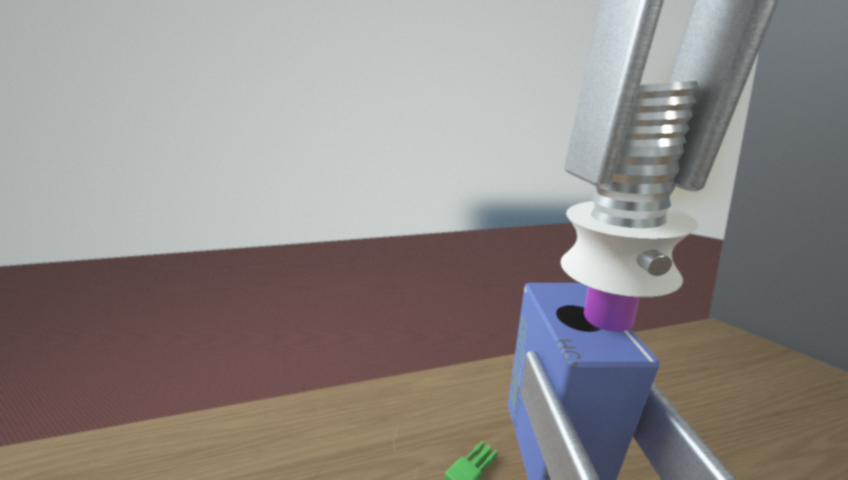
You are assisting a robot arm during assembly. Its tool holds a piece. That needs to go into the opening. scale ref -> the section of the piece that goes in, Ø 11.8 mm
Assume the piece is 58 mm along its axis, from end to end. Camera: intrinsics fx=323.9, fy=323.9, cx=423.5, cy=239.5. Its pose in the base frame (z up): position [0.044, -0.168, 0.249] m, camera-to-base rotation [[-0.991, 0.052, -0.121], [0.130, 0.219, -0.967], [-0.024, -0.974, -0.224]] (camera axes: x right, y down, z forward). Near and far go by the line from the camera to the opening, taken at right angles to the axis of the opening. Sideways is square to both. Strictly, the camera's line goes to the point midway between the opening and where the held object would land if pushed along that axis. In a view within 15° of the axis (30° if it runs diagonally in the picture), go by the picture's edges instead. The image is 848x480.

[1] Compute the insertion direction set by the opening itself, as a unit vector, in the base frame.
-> [0.00, -0.18, -0.98]

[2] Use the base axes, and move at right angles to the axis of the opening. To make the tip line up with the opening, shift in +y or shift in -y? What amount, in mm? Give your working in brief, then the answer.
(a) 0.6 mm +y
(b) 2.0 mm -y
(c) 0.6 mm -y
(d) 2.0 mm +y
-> Move right ≈ -6.7 mm, along [-0.77, 0.63, -0.12]
Move away from the camera ≈ -3.0 mm, along [-0.64, -0.75, 0.14]
y: -6.7 × 0.63 + -3.0 × -0.75 = -2.0 mm
=> b

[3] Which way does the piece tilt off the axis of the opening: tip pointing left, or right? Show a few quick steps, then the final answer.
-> Tip at (607, 318)
50 mm back along its center line: (644, 125)
If it were straight, that would be at (660, 124)
The difference has a component of 16.5 px left
At about 5.61 px/mm, that's 16.5 / 5.61 = 2.9 mm
Its back end leans asin(2.9 / 50) = 3° that way, so its tip points right
=> Right

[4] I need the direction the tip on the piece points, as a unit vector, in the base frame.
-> [-0.07, -0.17, -0.98]
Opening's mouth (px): (579, 317)
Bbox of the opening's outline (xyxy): [555, 305, 604, 332]
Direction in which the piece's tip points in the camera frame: [0.07, 0.92, 0.39]

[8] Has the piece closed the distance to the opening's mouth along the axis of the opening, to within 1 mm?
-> Yes
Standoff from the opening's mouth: 0.5 mm
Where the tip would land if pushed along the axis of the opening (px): (607, 320)
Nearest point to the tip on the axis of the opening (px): (579, 316)
